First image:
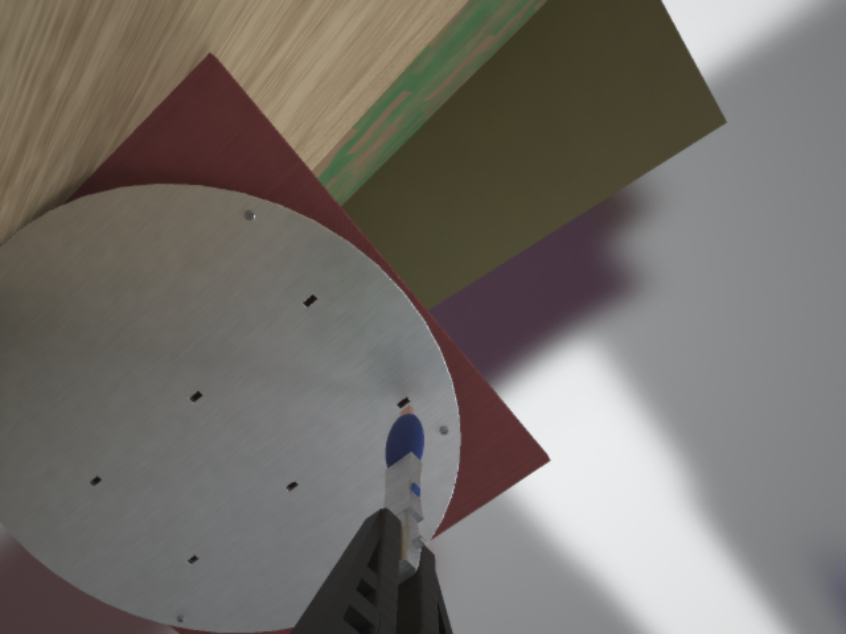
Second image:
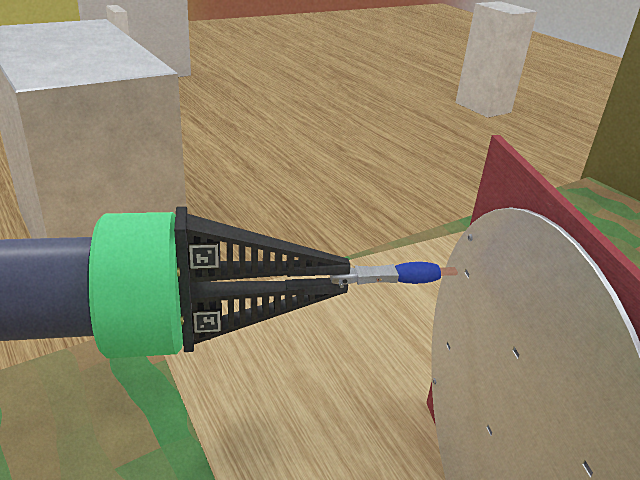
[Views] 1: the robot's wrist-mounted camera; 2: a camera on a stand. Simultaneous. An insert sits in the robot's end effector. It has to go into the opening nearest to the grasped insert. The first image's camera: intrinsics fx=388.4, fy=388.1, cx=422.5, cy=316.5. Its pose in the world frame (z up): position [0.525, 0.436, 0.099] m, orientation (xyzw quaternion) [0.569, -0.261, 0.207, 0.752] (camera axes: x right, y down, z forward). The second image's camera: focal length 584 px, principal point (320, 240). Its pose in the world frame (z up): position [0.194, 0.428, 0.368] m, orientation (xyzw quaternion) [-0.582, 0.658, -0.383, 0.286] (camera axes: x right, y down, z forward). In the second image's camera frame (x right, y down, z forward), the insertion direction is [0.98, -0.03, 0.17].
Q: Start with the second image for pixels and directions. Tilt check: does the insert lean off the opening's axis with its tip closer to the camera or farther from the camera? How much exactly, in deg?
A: 0°
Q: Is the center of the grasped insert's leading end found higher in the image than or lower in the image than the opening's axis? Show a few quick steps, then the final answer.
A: Tip at (456, 271), opening at (466, 273)
Gap along the axis ≈ 6.6 mm
Pushed straight in, it lands at (466, 270)
Its miss has a component of 2.6 px up in the image
Scale that way ≈ 1.61 px/mm
Offset = 2.6 / 1.61 = 1.6 mm
So: higher
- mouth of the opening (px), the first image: (403, 403)
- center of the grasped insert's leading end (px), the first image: (406, 409)
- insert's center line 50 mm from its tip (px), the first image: (402, 489)
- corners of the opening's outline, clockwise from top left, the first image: (396, 405), (406, 397), (410, 401), (400, 409)
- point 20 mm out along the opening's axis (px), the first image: (401, 427)
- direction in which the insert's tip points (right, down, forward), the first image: [-0.01, -0.27, 0.96]
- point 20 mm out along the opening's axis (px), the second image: (436, 274)
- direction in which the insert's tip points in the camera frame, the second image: [0.98, -0.03, 0.17]
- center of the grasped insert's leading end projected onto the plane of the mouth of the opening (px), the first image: (407, 402)
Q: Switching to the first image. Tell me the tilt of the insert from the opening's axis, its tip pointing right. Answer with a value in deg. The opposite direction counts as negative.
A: 0
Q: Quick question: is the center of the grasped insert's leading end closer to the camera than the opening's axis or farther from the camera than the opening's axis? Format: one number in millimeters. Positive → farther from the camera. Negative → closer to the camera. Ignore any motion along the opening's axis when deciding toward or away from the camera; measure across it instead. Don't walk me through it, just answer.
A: -0.6
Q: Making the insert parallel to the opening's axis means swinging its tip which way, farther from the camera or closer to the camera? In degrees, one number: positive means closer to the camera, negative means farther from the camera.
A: 0
